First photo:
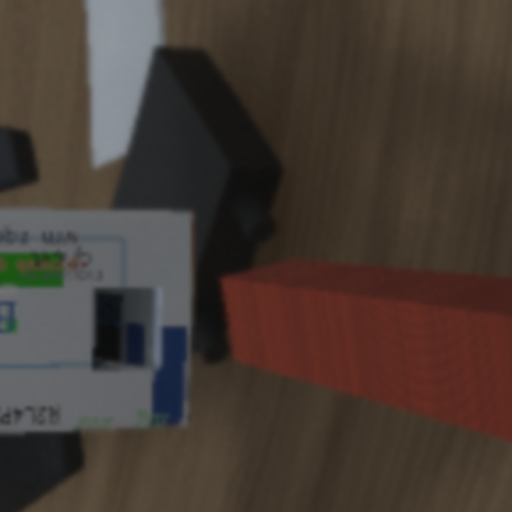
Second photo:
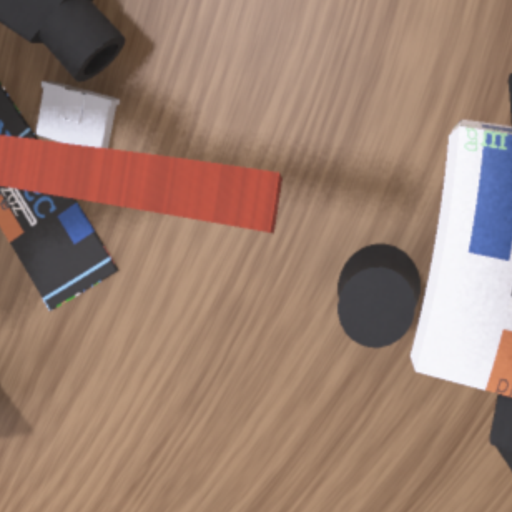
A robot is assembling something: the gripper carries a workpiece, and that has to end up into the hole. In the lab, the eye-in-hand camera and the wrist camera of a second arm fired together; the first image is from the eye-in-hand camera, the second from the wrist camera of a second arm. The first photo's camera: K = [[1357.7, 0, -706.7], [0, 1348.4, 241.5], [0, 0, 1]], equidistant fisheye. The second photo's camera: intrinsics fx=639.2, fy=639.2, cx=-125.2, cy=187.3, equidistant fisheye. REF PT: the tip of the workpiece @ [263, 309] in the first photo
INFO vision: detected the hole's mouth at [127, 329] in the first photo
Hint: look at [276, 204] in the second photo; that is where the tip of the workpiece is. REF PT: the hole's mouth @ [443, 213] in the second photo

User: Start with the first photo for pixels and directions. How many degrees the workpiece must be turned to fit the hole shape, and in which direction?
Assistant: 13° clockwise
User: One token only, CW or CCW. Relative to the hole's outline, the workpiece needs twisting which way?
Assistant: CW
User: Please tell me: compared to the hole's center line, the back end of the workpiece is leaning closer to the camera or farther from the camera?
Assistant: Closer
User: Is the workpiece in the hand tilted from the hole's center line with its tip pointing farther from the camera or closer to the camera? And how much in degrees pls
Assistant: 12° farther
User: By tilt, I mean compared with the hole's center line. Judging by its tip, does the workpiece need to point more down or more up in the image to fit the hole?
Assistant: down
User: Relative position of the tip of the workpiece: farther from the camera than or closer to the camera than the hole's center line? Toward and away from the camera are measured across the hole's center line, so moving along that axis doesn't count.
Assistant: Farther
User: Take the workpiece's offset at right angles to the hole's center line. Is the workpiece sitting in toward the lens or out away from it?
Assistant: out
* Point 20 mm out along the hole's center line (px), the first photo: [206, 338]
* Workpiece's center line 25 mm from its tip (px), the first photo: [358, 326]
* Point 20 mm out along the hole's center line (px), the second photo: [324, 192]
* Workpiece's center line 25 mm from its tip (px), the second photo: [140, 182]
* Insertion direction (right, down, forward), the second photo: [0.60, 0.15, -0.78]
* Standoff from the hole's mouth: 28.8 mm
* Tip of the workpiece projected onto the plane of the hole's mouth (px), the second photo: [440, 234]
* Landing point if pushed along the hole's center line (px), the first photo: [143, 301]
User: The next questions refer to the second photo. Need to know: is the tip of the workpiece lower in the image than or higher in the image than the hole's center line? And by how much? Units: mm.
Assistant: 3.2 mm lower
